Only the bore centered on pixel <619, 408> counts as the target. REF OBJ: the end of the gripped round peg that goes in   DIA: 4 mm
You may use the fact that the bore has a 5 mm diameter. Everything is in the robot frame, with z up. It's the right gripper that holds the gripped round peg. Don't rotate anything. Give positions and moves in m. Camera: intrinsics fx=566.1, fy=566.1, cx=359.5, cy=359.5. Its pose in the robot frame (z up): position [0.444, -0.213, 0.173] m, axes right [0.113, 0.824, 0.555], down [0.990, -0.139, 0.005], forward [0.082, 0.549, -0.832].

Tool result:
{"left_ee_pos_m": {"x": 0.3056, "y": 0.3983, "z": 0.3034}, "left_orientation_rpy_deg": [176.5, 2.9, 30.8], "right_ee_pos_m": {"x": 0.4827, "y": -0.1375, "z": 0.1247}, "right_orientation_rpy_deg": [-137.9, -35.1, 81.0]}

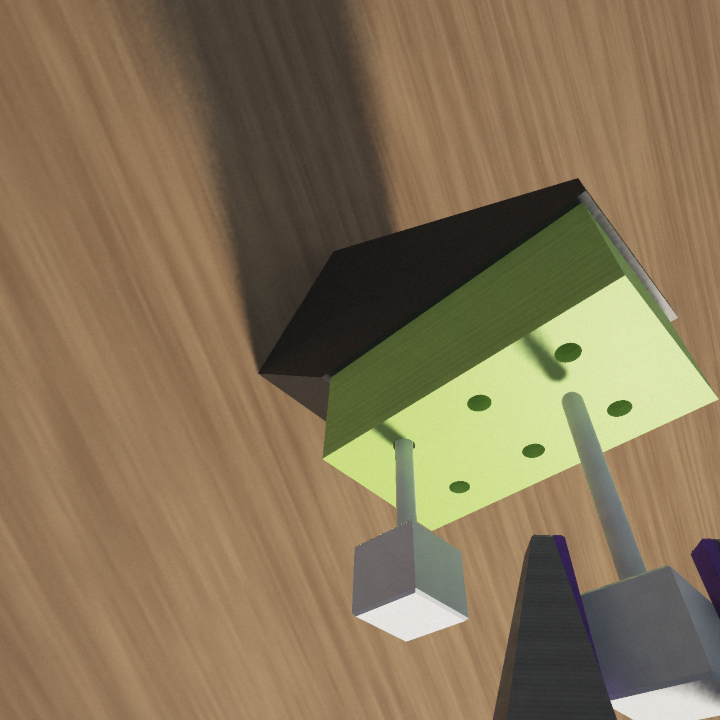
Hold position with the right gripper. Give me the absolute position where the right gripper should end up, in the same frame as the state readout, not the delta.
{"x": 0.4827, "y": -0.1375, "z": 0.1247}
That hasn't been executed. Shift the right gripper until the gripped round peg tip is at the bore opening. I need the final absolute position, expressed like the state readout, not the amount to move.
{"x": 0.4878, "y": -0.1245, "z": 0.1267}
